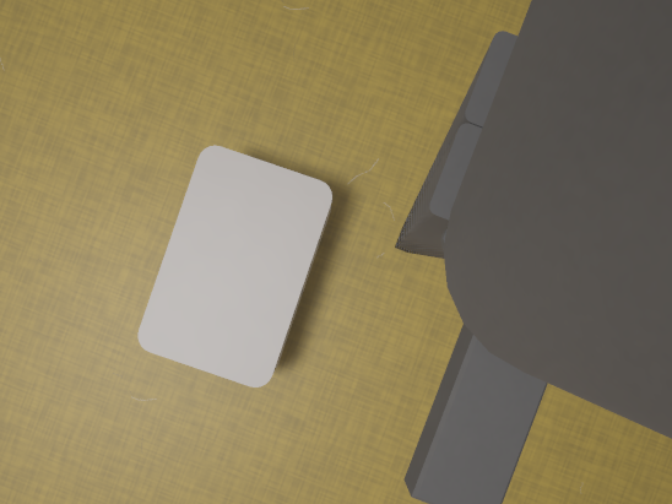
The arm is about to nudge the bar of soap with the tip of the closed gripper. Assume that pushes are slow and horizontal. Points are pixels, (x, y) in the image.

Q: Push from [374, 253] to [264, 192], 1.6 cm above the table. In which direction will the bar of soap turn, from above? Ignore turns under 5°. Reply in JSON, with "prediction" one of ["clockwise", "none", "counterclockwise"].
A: {"prediction": "counterclockwise"}
